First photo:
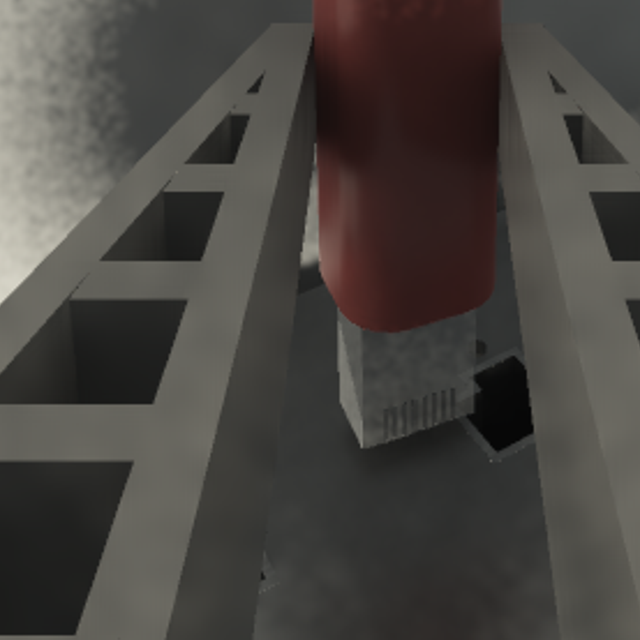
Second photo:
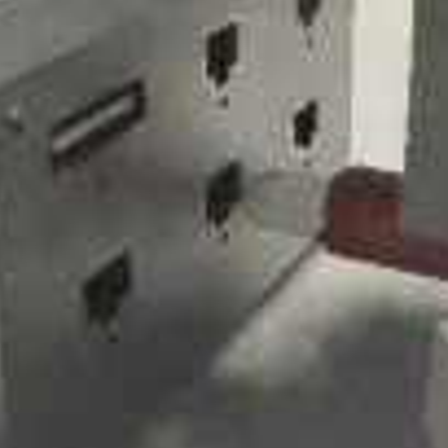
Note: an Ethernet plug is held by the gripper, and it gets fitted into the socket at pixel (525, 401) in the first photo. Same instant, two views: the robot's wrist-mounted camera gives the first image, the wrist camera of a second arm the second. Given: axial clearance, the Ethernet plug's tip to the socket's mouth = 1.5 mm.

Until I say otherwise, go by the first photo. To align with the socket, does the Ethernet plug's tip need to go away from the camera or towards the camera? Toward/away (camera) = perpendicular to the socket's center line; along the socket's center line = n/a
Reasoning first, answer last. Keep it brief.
The first photo: leading end at (406, 409), socket at (525, 401)
The second photo: leading end at (259, 192), socket at (223, 191)
Let g be the gap along the axis, d the offset away from the first photo's camera, and s the offset to the right in the first photo
s ≈ -11.9 mm
In the first photo it looks -1.1 mm out along the axis: 0.73 g + 0.68 d + 0.05 s = -1.1
In the second photo it looks -1.0 mm across the axis (down is positive): 0.99 d - 0.11 s = -1.0
Solving: g = 1.5 mm, d = -2.3 mm
Final answer: away
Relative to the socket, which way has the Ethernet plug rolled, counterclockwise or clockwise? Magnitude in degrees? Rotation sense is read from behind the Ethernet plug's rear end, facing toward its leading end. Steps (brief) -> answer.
Across its leading end, its midline runs from (351, 427) to (459, 391)
Matched to the socket, that would run from (354, 432) to (455, 386)
So it's rolled about 8° clockwise
Final answer: 8° clockwise
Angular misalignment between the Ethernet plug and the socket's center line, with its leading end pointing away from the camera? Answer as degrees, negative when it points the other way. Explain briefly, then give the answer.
Leading end at (406, 409)
30 mm back along its center line: (406, 137)
If it were straight, that would be at (392, 139)
The difference has a component of 2.4 px away from the camera
At about 5.92 px/mm, that's 2.4 / 5.92 = 0.4 mm
Its rear end leans asin(0.4 / 30) = 1° that way, so its leading end points towards the camera
Final answer: -1
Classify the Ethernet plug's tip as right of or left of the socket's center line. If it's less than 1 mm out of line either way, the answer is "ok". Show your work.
Leading end at (406, 409), socket at (525, 401)
Gap along the axis ≈ 1.5 mm
Pushed straight in, it lands at (407, 421)
Its miss has a component of 119.3 px left
Scale that way ≈ 10.05 px/mm
Offset = 119.3 / 10.05 = 11.9 mm
Final answer: left
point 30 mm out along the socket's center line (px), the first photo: (522, 137)
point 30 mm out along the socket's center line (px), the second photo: (397, 225)
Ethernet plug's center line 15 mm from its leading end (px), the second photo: (339, 208)
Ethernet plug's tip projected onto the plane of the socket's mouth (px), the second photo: (252, 190)
